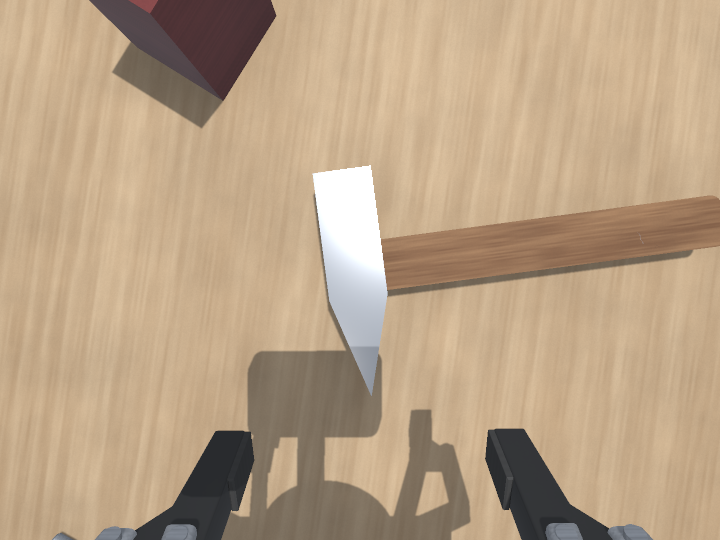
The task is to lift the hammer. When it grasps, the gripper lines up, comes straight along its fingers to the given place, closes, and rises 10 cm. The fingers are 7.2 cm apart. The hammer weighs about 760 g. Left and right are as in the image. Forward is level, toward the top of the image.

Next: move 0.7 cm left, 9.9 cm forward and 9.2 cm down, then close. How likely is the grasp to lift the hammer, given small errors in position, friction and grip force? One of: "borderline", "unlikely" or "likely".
unlikely

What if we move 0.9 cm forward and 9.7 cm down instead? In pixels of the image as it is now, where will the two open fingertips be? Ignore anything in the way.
[300, 357] and [436, 355]

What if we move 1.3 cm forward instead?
[252, 403] and [486, 401]

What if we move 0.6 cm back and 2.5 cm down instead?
[270, 434] and [467, 433]

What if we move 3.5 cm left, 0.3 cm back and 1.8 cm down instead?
[168, 431] and [372, 430]
